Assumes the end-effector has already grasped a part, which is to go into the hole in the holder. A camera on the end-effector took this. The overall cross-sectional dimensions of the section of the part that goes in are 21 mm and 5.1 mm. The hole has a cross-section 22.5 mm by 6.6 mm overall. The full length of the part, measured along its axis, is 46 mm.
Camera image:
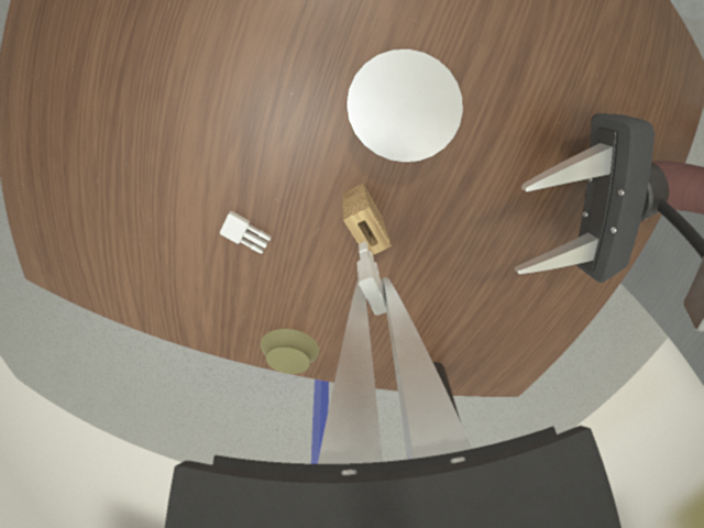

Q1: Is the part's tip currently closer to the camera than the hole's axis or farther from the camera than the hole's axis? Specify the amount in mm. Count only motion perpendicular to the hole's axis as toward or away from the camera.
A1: 1.2 mm farther
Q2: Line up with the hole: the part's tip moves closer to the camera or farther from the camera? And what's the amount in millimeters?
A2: 1.2 mm closer
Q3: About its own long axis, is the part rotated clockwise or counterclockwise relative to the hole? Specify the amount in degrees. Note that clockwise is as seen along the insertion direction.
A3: 5 deg clockwise
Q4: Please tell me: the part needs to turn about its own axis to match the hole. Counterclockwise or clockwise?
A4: Counterclockwise
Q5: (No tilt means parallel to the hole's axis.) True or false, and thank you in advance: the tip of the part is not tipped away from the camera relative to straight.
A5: False
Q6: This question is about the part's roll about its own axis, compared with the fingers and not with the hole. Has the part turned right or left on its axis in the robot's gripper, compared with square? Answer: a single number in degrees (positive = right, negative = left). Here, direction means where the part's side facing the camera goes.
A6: -24
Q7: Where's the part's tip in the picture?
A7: (367, 254)
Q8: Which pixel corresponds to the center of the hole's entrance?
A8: (368, 233)
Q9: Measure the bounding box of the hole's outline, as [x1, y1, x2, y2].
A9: [357, 220, 378, 246]
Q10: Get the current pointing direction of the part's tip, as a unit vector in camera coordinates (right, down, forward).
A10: [-0.03, -0.52, 0.85]
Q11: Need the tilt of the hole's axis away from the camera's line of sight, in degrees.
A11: 28
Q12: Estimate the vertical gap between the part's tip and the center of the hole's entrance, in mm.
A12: 25.7
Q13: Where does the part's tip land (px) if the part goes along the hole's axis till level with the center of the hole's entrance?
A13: (364, 235)
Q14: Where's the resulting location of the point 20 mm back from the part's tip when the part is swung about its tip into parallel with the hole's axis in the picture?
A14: (370, 272)
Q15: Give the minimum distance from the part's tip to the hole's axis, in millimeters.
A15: 2.9
